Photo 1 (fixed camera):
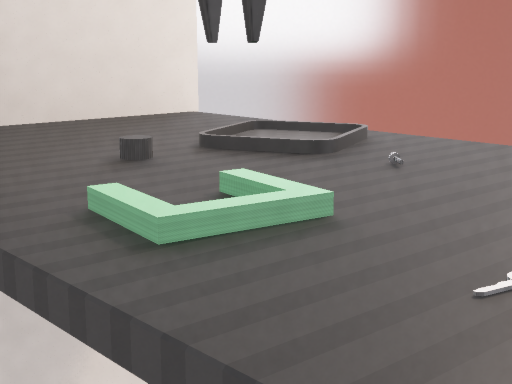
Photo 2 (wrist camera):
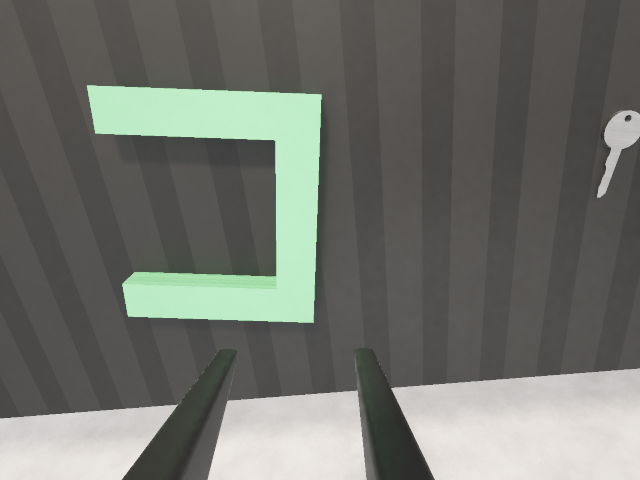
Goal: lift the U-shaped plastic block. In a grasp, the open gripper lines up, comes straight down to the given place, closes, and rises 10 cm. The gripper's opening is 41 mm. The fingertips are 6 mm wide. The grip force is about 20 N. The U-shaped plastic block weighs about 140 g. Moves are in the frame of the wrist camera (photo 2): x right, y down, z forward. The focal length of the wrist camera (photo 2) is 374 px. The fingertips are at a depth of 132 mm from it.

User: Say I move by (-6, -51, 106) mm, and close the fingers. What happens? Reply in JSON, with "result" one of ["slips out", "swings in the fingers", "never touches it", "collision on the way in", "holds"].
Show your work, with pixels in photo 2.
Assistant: Open fingertips: (265, 222) and (329, 222)
Their height above the table: 10 mm
Way in: clear.
The fingers overlap it by 8 mm from their tips.
Width at the pads: 24 mm
Once gripped, the pads press on it head-on.
Weight: about 140 g
Center of mass: (239, 214), 38 mm horizontally from the middle of where it's gripped
The pads can hold that.
Answer: {"result": "holds"}

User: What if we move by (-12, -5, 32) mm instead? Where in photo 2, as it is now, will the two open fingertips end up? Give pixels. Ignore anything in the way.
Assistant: (226, 321) and (319, 320)

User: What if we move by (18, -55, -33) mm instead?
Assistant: (278, 183) and (434, 181)

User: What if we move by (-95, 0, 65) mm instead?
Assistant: (83, 316) and (160, 316)

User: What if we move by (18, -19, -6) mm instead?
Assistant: (287, 304) and (409, 303)

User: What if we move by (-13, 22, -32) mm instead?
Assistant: (163, 471) and (316, 470)

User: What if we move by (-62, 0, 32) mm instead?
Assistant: (111, 332) and (205, 331)

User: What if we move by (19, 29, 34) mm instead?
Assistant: (297, 397) and (390, 396)

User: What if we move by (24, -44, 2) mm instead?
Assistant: (304, 229) and (419, 228)
